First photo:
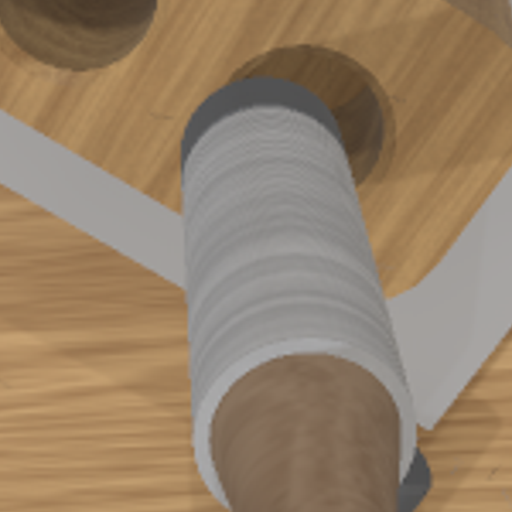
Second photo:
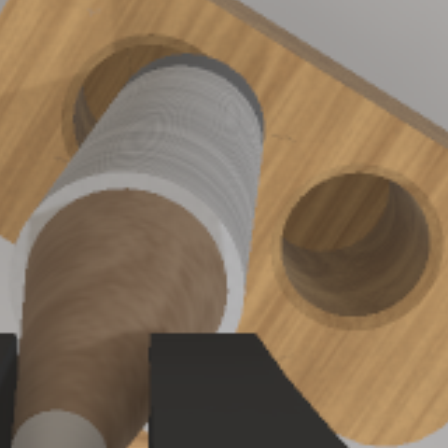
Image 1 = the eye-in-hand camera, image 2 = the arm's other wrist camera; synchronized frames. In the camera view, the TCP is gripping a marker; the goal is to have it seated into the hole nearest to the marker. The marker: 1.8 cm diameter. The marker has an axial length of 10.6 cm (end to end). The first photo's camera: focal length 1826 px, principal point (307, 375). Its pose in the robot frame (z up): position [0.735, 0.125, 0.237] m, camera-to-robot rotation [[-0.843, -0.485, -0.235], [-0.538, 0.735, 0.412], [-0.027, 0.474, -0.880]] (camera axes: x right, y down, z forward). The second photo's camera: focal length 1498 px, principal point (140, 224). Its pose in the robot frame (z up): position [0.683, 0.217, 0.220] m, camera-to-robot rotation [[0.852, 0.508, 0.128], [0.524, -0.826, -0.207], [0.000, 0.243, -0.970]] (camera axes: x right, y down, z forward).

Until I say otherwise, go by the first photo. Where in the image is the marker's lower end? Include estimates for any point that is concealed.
(261, 151)

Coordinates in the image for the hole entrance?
(302, 135)

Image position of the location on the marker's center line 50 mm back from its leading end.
(293, 359)

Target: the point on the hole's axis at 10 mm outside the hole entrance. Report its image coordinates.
(300, 168)

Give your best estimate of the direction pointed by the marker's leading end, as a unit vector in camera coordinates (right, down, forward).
[-0.08, -0.47, 0.88]

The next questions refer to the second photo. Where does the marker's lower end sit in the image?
(187, 129)

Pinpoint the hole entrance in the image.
(149, 122)

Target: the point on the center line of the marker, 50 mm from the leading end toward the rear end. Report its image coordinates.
(144, 240)

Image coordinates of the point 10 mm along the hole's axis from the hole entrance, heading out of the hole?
(150, 138)

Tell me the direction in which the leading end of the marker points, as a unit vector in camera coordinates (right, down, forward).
[0.10, -0.25, 0.96]

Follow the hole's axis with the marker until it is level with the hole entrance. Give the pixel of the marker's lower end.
(186, 121)

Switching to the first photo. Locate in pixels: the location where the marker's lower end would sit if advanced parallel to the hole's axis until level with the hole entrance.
(263, 135)

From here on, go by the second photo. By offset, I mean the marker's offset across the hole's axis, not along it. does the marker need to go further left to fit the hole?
yes

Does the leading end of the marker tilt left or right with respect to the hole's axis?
Right

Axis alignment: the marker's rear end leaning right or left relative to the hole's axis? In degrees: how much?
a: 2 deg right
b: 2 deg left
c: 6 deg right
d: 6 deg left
d

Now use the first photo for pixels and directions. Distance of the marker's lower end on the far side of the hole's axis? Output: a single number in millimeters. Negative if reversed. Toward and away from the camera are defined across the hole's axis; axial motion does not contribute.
0.5

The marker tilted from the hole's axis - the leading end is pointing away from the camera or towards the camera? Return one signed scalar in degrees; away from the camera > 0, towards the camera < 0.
1
